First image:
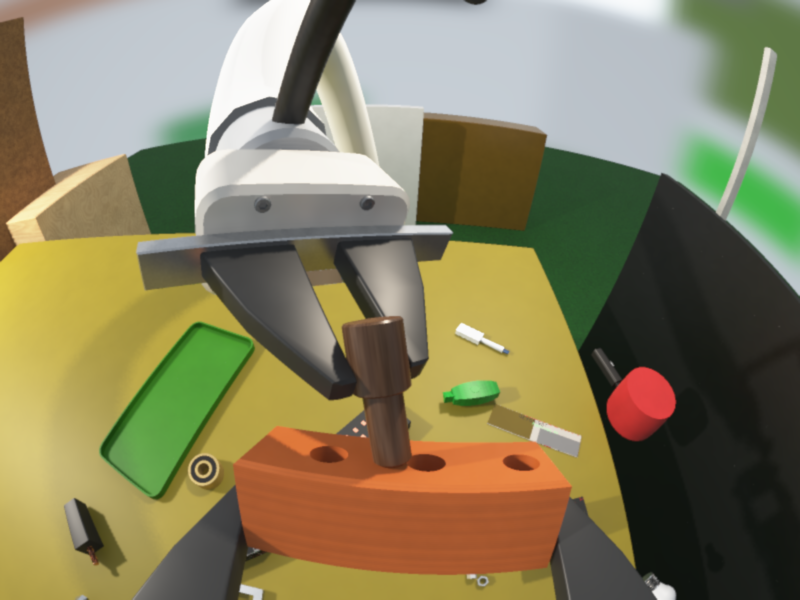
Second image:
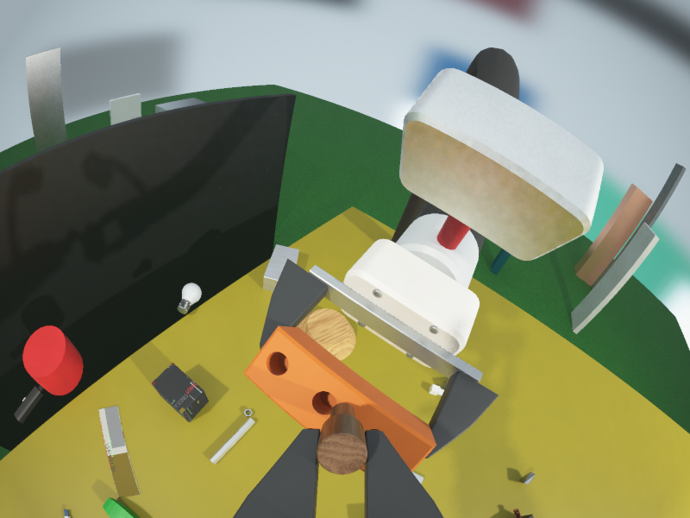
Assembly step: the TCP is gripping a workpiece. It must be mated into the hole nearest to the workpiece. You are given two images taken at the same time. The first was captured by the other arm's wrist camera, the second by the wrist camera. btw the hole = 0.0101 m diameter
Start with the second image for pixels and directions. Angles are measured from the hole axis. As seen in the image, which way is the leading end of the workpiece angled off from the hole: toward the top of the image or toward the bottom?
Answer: top
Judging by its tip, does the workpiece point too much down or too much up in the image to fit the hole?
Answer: up
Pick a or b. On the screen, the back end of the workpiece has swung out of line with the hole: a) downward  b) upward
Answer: a
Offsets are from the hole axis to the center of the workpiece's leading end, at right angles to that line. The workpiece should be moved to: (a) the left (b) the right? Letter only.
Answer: a
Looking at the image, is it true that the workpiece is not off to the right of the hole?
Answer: No
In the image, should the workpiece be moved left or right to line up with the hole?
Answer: Left
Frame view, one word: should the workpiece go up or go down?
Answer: up
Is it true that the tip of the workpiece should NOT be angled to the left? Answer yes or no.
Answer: yes
